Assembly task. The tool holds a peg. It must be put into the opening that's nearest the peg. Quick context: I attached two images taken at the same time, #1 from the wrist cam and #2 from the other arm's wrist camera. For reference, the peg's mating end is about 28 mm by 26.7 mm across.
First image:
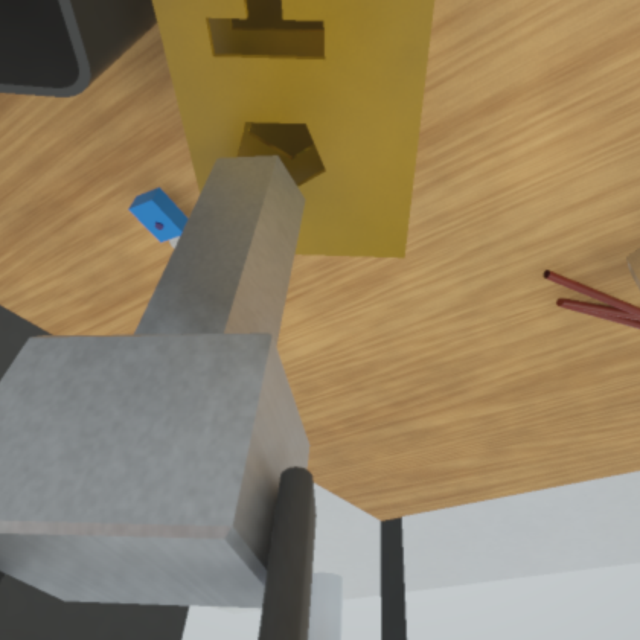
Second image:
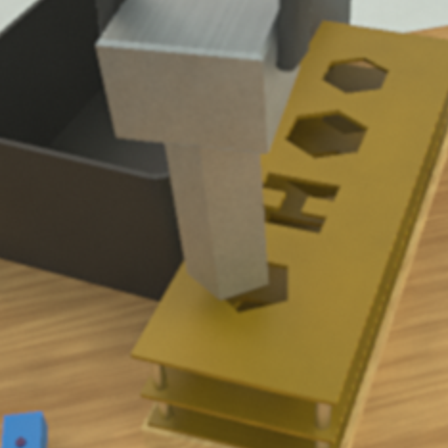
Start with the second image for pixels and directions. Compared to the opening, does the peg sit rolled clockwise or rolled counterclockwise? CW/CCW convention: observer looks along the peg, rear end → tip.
counterclockwise

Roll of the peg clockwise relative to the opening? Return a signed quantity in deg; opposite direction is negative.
-6

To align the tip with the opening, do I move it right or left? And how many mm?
right, 7.2 mm

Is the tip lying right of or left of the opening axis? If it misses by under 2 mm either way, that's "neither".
left

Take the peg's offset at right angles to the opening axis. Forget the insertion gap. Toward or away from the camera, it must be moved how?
Away from the camera

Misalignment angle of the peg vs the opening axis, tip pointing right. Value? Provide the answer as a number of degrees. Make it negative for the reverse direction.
+1

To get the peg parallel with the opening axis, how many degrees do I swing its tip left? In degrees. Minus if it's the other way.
+1
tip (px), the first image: (256, 189)
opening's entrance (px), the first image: (279, 157)
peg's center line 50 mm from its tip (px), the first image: (206, 340)
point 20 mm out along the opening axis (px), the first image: (267, 199)
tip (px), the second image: (230, 269)
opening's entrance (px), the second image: (253, 283)
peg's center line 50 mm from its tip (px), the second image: (216, 139)
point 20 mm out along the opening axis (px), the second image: (250, 238)
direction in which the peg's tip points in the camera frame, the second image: [0.02, 0.60, 0.80]
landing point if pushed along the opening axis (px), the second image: (232, 290)
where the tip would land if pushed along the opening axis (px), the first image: (262, 170)
